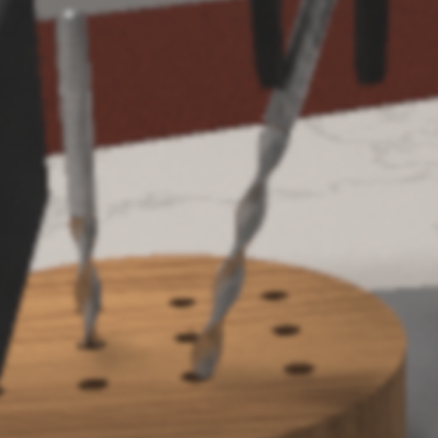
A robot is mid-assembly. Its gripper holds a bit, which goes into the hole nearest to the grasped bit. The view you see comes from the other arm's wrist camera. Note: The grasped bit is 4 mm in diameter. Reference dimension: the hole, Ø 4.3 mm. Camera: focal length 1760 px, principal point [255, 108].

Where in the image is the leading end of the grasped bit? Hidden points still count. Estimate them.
[199, 372]
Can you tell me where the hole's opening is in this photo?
[196, 376]
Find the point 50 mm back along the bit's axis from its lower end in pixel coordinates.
[312, 19]
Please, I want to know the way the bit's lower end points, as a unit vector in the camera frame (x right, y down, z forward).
[-0.30, 0.93, 0.20]
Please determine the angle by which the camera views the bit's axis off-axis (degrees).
70 degrees
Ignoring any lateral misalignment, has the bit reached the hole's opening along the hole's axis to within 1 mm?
yes
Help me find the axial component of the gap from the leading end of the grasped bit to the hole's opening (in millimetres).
0.5 mm
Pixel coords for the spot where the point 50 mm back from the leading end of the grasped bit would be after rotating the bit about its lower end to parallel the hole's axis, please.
[183, 6]
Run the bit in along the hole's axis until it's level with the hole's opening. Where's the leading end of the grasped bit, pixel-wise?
[200, 375]
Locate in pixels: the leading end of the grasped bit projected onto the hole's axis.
[196, 372]
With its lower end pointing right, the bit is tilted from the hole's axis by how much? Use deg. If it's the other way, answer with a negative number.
-19
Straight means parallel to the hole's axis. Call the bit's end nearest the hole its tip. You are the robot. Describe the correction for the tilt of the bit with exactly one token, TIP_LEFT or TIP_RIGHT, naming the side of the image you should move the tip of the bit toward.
TIP_RIGHT
